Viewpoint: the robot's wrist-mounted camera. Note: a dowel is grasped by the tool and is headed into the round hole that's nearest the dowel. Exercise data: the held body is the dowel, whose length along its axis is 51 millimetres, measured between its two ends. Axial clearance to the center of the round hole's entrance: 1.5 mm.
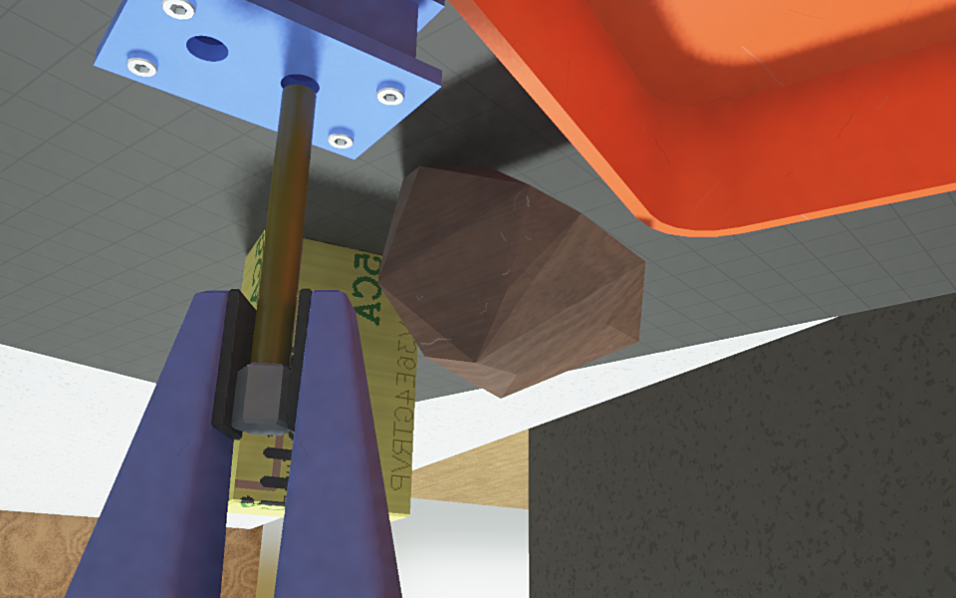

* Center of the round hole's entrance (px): [300, 85]
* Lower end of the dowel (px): [299, 94]
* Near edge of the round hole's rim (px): [301, 74]
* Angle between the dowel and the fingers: 0°
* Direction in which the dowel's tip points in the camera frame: [0.01, -0.93, 0.37]
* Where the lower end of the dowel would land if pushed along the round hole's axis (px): [300, 86]
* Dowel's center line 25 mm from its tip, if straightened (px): [282, 246]
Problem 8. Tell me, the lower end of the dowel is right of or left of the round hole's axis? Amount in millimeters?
0 mm
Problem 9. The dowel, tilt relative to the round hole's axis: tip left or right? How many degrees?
0°
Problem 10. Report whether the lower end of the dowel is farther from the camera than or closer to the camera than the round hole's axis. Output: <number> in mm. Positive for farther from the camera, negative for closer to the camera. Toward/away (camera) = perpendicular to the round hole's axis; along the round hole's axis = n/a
0
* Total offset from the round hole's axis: 0 mm
